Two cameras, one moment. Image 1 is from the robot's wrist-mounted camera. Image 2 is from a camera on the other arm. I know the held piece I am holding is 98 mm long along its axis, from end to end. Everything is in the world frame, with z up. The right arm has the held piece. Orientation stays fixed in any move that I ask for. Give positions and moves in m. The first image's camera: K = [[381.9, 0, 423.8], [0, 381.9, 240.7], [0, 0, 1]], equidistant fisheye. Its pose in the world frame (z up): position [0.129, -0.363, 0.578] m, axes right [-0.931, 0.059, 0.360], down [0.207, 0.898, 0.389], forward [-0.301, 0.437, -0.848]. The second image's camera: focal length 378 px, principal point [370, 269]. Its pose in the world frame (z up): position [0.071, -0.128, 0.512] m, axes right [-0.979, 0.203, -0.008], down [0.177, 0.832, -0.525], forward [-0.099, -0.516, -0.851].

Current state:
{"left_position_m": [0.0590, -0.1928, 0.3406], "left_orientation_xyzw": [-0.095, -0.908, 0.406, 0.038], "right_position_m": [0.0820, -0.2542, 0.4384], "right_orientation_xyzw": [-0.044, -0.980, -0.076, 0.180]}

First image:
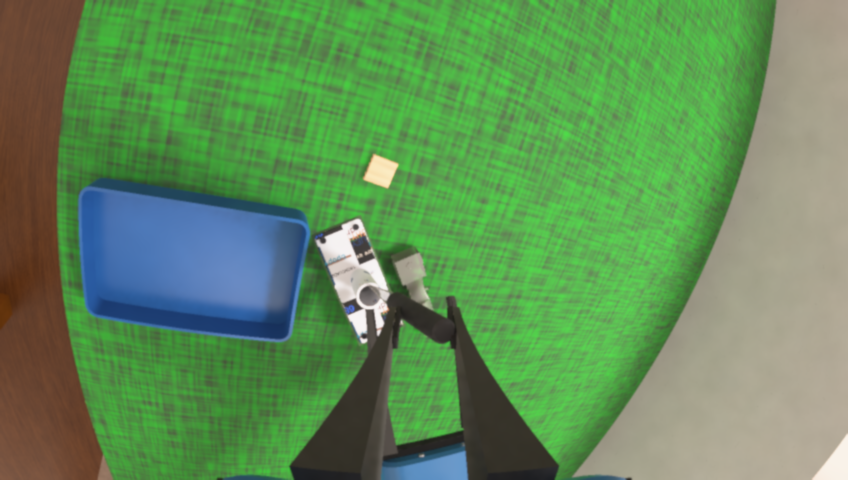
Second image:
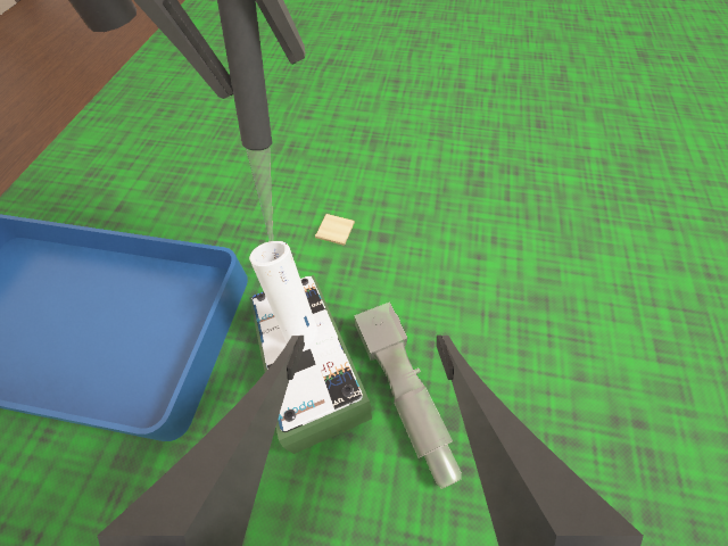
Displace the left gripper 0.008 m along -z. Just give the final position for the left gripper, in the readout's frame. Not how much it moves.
[0.0590, -0.1928, 0.3326]
